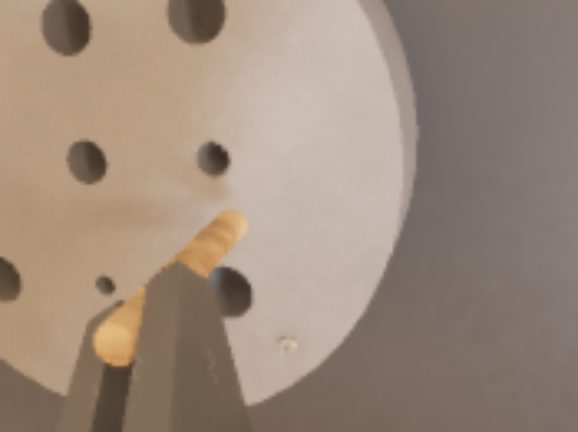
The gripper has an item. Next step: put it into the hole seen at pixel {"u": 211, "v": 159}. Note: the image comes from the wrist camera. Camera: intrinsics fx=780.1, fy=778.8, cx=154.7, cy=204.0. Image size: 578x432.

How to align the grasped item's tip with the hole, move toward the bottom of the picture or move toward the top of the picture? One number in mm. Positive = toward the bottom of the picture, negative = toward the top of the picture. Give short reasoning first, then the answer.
Tip at [232, 223], hole at [211, 159]
Gap along the axis ≈ 10.9 mm
Pushed straight in, it lands at [248, 207]
Its miss has a component of 42.6 px toward the bottom of the picture
Scale that way ≈ 4.36 px/mm
Offset = 42.6 / 4.36 = 9.8 mm
So: -9.8
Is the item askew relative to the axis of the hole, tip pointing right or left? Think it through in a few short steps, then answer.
Tip at [232, 223]
50 mm back along its center line: [133, 325]
If it were straight, that would be at [125, 330]
The difference has a component of 8.4 px right
At about 6.14 px/mm, that's 8.4 / 6.14 = 1.4 mm
Its tail end leans asin(1.4 / 50) = 2° that way, so its tip points left
So: Left
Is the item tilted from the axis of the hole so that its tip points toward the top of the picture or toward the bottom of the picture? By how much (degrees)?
Down, 1°
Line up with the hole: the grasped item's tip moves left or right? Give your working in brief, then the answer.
Tip at [232, 223], hole at [211, 159]
Gap along the axis ≈ 10.9 mm
Pushed straight in, it lands at [248, 207]
Its miss has a component of 38.6 px right
Scale that way ≈ 4.39 px/mm
Offset = 38.6 / 4.39 = 8.8 mm
So: Left
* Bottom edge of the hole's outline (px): [211, 176]
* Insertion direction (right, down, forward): [0.41, -0.30, 0.86]
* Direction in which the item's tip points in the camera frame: [0.38, -0.28, 0.88]
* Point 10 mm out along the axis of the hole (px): [195, 172]
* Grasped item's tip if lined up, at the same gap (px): [193, 173]
